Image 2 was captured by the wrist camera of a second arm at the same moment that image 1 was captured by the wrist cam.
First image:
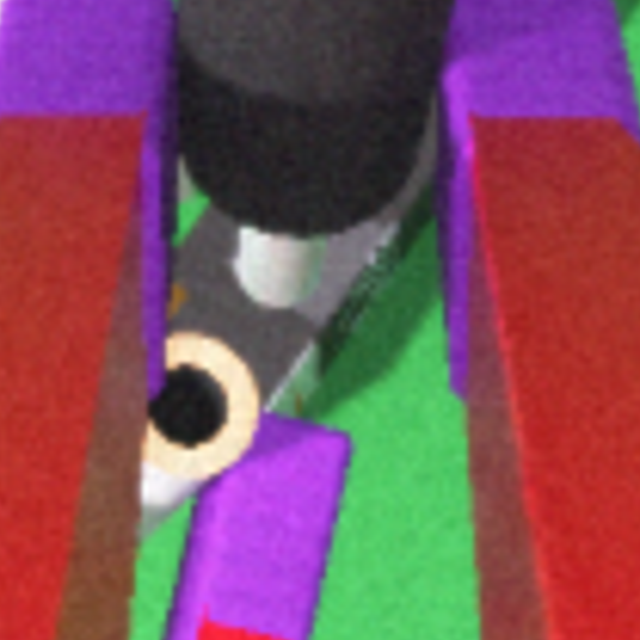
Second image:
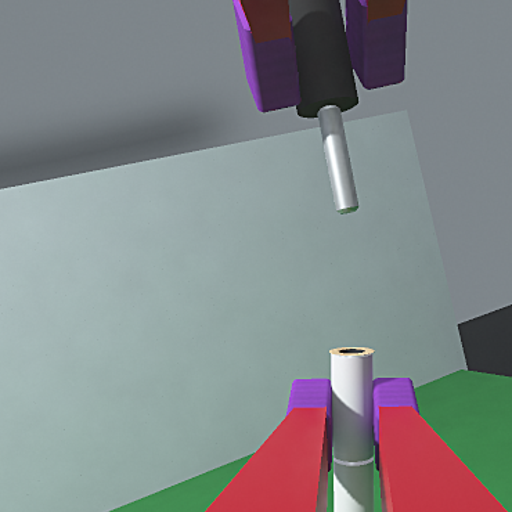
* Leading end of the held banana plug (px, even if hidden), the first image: [278, 272]
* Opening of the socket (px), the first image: [187, 406]
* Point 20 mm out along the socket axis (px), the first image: [259, 323]
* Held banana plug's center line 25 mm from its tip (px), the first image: [307, 51]
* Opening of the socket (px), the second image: [351, 351]
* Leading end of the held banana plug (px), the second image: [348, 212]
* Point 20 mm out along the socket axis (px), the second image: [350, 236]
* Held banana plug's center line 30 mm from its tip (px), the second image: [314, 36]
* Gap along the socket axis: 24.1 mm
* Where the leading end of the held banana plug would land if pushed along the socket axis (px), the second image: [350, 349]
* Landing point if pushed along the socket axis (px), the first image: [189, 378]

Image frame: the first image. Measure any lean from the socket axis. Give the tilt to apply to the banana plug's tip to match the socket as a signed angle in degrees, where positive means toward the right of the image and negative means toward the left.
-9°

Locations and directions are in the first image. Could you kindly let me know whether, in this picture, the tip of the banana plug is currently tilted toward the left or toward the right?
The tip is tilted toward the right.

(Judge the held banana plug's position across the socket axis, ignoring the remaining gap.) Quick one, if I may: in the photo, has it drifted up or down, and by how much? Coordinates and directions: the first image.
Up, 1.5 mm

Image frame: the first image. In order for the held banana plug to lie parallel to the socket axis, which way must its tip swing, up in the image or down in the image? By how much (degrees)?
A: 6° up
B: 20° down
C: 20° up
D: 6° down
A

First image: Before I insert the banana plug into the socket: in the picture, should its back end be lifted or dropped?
Dropped
